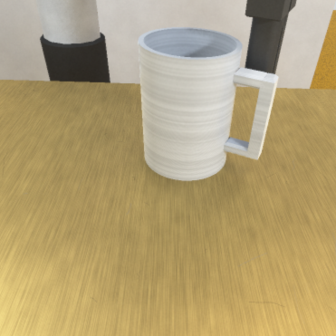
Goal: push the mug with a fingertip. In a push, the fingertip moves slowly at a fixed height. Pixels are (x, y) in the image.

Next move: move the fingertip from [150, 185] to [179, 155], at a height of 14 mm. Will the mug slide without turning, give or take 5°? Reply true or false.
true
